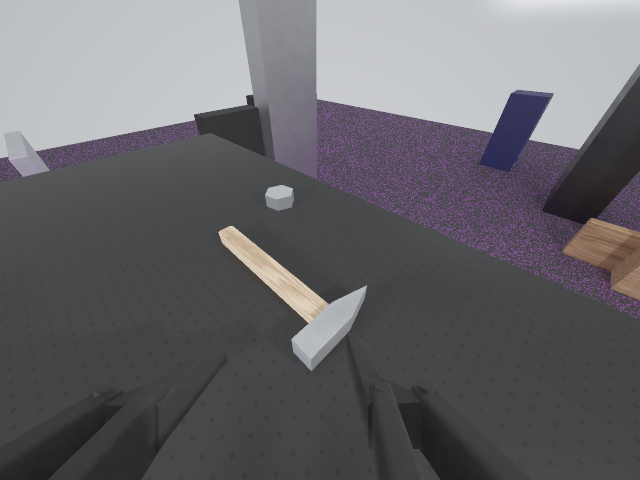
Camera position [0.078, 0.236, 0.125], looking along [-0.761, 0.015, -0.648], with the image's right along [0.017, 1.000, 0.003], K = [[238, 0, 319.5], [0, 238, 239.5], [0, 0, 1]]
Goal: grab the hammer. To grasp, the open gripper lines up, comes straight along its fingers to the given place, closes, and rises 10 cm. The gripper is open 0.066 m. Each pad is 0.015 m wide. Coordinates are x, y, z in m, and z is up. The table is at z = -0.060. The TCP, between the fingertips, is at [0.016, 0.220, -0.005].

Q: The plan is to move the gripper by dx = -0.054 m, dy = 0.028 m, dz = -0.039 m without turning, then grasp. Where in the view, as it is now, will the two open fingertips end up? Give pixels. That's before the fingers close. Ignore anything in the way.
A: [290, 304] and [369, 304]

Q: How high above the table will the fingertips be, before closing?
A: 0.016 m

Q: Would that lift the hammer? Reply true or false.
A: false

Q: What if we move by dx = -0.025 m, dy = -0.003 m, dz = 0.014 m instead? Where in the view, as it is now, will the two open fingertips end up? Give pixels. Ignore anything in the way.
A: [227, 294] and [339, 294]

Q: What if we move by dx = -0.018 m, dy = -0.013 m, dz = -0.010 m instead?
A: [217, 326] and [321, 326]
